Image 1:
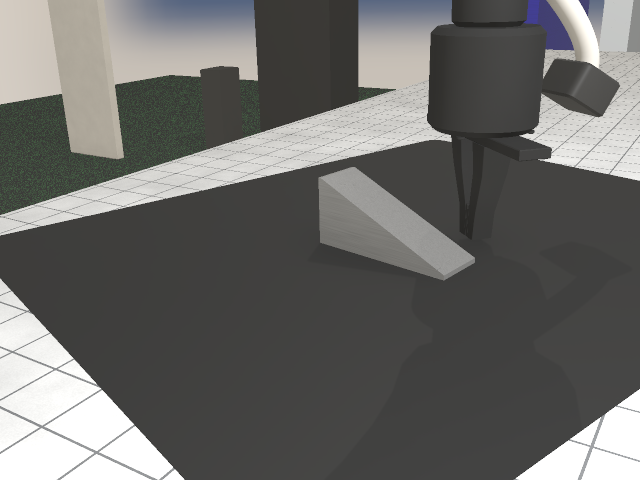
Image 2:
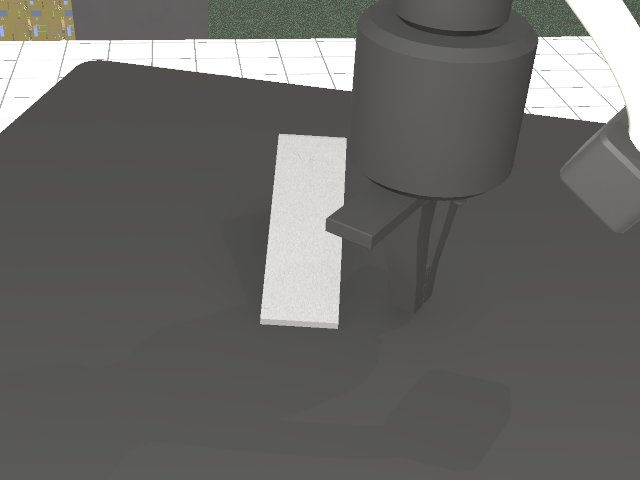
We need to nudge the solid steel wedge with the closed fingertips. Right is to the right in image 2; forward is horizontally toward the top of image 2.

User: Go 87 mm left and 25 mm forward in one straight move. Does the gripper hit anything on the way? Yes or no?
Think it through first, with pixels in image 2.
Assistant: Path of the gripper's tip: (409, 298) to (215, 257)
Height above the table: 4 mm to 4 mm
After 22 mm, a finger hits the solid steel wedge at (338, 279).
Answer: Yes
